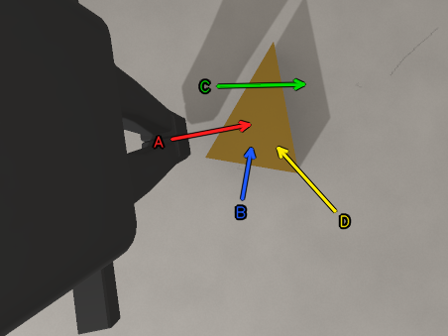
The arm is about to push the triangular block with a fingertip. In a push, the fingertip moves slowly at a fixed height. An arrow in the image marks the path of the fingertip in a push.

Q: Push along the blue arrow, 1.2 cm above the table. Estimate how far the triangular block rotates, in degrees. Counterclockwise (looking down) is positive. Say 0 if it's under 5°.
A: 0
